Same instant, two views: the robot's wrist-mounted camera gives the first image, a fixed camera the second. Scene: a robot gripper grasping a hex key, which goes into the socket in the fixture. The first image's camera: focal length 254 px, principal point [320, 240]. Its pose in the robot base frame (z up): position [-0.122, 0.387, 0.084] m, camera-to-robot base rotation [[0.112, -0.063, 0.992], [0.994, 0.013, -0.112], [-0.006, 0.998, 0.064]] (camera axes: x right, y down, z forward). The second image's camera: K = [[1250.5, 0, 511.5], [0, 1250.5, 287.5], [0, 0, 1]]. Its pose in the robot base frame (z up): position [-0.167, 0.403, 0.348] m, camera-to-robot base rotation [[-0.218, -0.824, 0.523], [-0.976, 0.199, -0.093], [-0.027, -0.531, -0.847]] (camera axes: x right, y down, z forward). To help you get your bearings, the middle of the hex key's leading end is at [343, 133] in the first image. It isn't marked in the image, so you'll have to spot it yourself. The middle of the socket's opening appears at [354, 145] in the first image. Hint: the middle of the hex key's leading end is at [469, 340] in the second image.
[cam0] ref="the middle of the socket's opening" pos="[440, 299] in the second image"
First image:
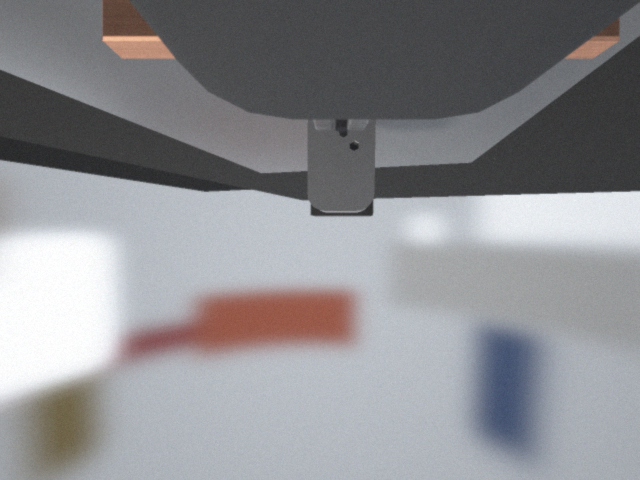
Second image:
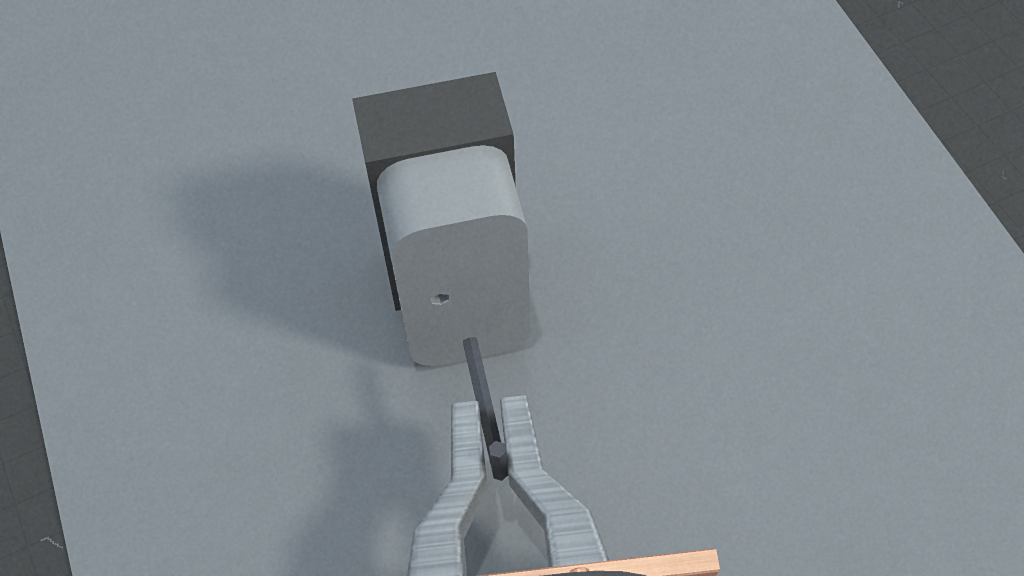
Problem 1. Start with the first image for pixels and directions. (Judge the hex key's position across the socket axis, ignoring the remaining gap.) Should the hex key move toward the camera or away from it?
toward
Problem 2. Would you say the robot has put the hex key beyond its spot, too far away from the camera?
Yes
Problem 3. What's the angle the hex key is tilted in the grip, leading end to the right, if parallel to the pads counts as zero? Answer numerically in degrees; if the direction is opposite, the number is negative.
6
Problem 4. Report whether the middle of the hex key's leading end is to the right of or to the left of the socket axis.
left
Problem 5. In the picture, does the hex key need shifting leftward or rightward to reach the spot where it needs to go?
It needs shifting rightward.
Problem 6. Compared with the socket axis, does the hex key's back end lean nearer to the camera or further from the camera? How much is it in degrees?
2 degrees further
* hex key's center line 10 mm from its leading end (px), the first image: [343, 124]
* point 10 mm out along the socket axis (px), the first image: [354, 139]
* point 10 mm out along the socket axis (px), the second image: [446, 328]
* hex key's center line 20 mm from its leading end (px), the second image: [484, 402]
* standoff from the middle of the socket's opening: 14.2 mm
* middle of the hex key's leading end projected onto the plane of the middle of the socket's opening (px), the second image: [460, 299]
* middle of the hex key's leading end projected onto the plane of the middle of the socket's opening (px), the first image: [344, 142]
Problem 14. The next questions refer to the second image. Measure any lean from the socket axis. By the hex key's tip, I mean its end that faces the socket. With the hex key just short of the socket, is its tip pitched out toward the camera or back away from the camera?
Out toward the camera
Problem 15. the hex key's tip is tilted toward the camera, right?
yes
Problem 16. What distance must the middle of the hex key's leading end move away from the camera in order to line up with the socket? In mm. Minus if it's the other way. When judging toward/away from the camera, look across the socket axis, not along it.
-2.4
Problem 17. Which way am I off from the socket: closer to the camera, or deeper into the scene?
Deeper into the scene.
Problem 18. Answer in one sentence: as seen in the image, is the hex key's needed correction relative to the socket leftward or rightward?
Its needed correction is leftward.
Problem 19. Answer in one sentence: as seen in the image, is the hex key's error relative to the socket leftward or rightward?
Its error is rightward.
